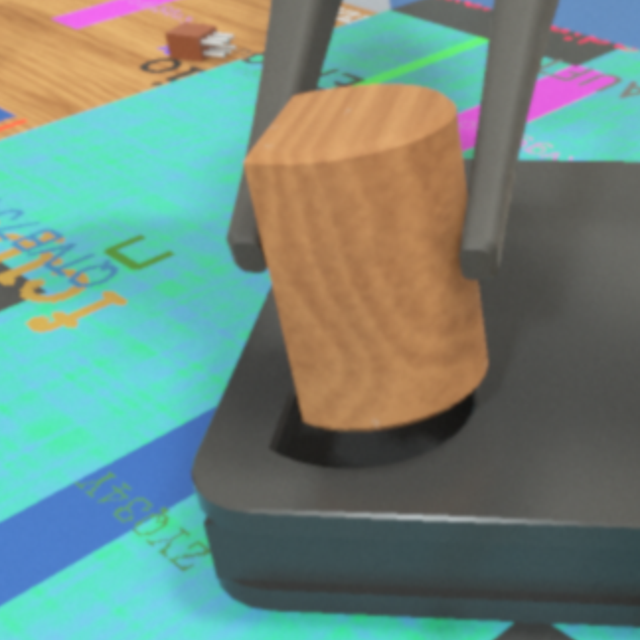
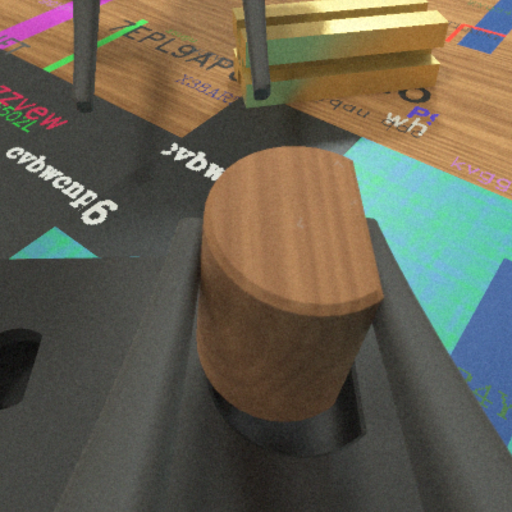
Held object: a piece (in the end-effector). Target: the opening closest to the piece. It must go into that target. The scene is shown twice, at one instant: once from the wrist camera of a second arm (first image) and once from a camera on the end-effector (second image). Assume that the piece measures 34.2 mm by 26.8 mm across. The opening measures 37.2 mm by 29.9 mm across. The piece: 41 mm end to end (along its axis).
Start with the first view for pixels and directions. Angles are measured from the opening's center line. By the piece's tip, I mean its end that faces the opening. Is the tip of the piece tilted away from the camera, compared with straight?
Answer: No

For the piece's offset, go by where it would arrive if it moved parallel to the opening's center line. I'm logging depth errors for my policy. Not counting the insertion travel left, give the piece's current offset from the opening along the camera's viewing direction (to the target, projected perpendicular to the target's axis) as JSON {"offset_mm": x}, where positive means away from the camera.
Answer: {"offset_mm": -3}

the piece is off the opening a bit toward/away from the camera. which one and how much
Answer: toward, 3 mm

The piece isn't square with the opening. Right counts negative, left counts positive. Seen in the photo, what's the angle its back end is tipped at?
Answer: 4.1°

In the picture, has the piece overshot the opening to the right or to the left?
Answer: It has overshot to the right.

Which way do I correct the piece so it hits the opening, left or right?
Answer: left
